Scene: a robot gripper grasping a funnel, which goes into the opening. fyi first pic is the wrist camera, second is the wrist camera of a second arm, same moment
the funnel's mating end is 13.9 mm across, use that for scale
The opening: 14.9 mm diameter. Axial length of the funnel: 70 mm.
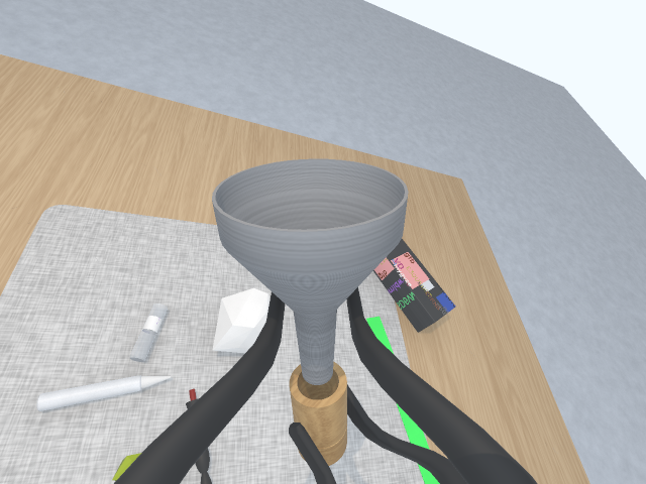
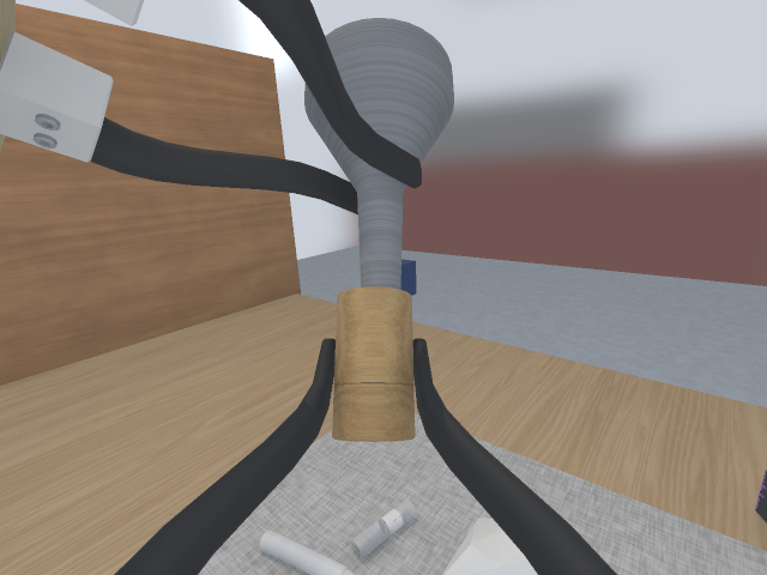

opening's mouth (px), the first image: (318, 381)
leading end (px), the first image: (317, 371)
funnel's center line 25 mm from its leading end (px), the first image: (315, 320)
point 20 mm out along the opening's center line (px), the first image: (315, 339)
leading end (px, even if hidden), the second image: (380, 292)
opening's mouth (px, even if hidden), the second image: (374, 297)
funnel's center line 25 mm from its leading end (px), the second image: (380, 211)
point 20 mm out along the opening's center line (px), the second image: (375, 231)
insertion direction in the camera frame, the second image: [0.00, 0.96, -0.30]
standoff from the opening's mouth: 2.0 mm
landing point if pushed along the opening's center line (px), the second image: (380, 299)
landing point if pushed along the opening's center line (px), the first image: (317, 375)
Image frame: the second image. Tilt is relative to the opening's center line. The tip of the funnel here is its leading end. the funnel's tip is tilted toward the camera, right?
no
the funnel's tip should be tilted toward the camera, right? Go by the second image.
yes
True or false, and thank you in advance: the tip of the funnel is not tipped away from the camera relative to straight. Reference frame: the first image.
False
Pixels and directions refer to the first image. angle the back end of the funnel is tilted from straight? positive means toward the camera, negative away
+2°
